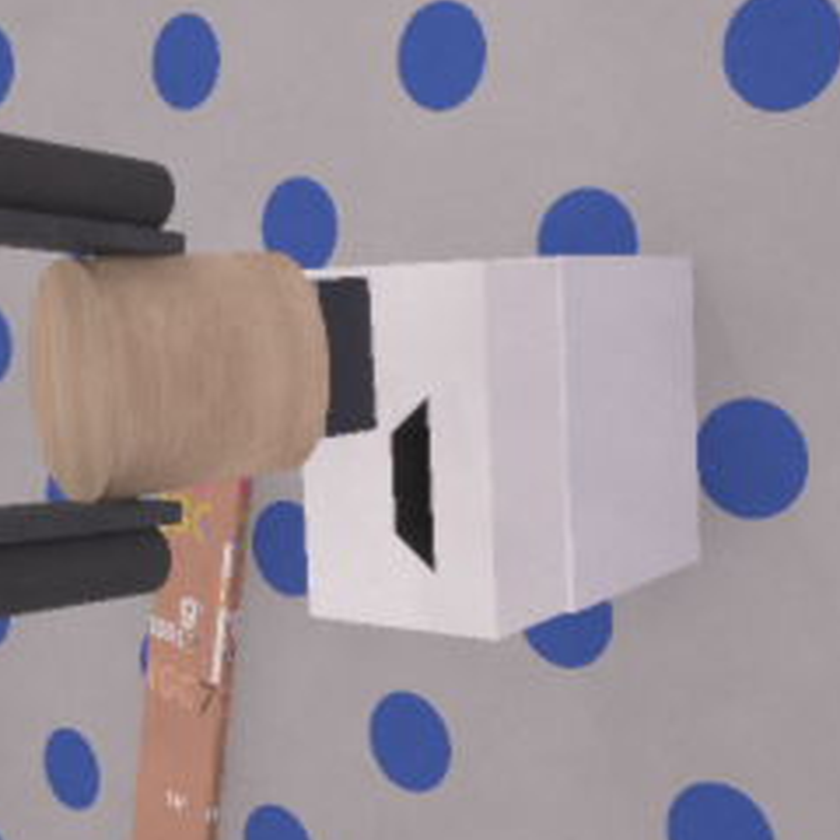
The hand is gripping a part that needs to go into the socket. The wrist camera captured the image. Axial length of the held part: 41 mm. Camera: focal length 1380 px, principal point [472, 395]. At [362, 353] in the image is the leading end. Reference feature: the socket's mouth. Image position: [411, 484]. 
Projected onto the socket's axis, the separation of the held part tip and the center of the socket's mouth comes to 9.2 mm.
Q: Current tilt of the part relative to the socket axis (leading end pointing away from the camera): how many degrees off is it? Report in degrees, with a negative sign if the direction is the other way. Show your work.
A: If it were straight, the part would be seen about 39° from end-on
It's seen about 48° from end-on
Its tail end leans 48 - 39 = 9° away from the camera, so its leading end points toward the camera
Final answer: -9
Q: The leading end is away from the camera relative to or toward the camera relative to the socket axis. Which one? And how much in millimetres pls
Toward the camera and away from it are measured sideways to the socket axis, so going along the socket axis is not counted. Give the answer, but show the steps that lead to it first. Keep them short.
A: Leading end at [362, 353], socket at [411, 484]
Gap along the axis ≈ 9.2 mm
Pushed straight in, it lands at [405, 349]
Its miss has a component of 15.0 px toward the camera
Scale that way ≈ 6.01 px/mm
Offset = 15.0 / 6.01 = 2.5 mm
Final answer: toward, 2.5 mm
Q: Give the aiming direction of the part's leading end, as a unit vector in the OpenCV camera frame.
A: [0.68, -0.10, 0.73]
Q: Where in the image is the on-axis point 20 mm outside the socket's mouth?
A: [313, 506]
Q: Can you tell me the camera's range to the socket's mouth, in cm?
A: 18.4 cm
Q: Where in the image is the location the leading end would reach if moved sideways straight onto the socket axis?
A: [368, 494]
